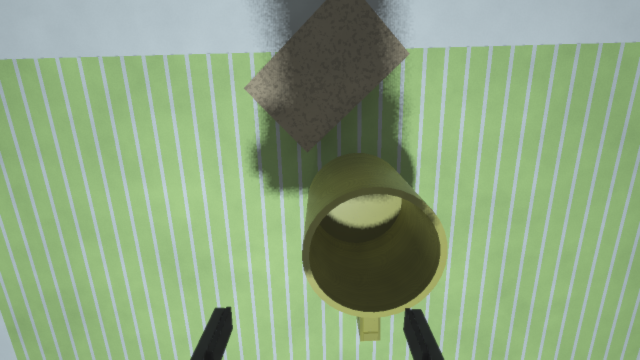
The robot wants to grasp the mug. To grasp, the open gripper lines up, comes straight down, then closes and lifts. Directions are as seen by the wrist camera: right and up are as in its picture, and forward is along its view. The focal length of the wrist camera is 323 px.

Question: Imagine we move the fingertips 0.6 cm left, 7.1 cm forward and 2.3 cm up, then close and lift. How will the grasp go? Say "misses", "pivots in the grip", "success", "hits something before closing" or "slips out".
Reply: success
